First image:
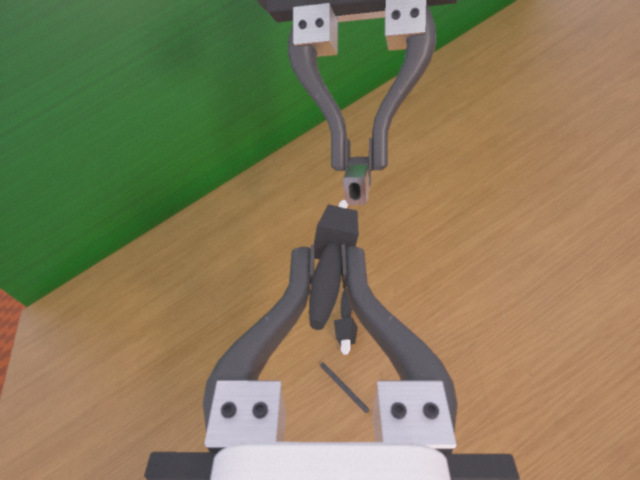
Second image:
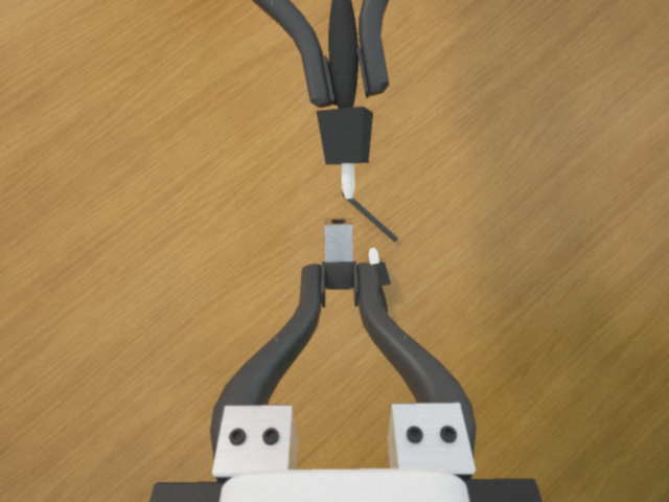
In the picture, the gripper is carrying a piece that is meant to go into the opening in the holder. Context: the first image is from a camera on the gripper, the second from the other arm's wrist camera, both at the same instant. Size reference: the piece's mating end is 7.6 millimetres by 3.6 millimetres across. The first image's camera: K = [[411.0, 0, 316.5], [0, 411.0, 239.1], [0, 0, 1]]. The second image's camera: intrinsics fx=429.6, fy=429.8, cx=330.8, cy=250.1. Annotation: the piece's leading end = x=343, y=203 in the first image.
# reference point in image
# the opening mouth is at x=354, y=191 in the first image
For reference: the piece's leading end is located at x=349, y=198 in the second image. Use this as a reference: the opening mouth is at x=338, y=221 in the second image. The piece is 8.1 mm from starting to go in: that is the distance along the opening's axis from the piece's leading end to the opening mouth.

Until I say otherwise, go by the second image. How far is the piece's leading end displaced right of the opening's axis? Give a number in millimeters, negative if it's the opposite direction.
4
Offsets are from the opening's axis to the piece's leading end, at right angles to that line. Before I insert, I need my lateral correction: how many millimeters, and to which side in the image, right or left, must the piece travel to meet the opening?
4 mm, left
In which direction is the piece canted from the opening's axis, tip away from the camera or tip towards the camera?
Towards
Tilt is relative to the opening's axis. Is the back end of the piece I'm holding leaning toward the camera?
No.
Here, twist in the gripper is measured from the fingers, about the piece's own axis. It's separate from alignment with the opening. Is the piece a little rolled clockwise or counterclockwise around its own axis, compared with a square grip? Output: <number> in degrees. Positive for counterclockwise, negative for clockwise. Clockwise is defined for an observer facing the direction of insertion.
-9.2
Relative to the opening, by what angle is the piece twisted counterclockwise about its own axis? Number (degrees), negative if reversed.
-15.4
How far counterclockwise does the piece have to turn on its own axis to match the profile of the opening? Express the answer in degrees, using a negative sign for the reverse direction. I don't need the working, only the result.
15.4
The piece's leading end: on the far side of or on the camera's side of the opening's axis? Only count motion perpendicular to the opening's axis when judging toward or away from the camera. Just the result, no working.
Far side
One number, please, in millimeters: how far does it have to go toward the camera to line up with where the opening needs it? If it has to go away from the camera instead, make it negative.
+2 mm
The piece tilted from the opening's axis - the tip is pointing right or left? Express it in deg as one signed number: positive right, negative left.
1.4
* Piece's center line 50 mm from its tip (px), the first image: x=326, y=282
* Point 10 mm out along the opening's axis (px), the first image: x=351, y=202
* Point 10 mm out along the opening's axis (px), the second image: x=337, y=193
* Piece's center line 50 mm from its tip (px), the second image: x=343, y=50
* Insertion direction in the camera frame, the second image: [0.02, 0.97, 0.25]
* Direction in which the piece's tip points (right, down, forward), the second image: [0.05, 0.98, 0.18]
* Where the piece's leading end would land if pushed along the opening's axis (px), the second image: x=349, y=220
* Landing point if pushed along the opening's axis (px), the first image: x=346, y=194
